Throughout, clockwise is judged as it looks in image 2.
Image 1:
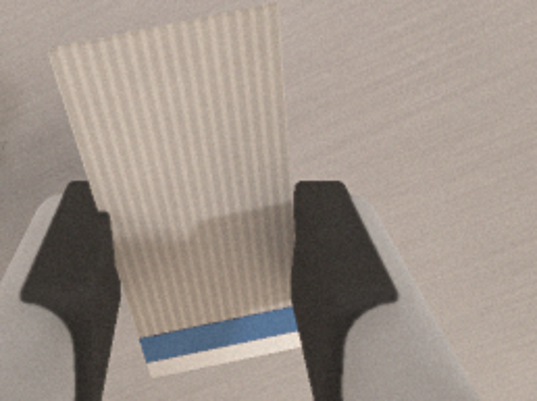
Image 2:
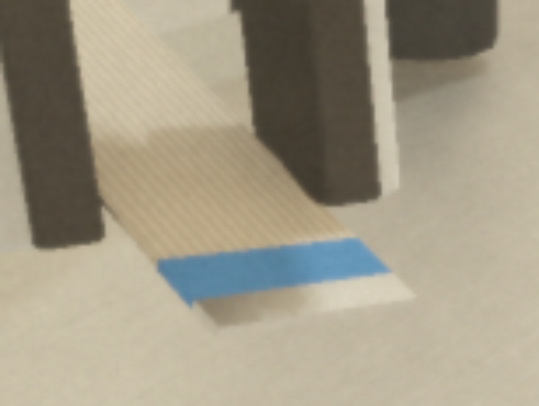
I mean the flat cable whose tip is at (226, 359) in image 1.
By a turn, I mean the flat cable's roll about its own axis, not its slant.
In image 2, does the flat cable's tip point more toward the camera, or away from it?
Toward

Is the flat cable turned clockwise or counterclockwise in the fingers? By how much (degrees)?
Clockwise, 9°

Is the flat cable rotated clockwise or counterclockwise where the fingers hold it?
Clockwise
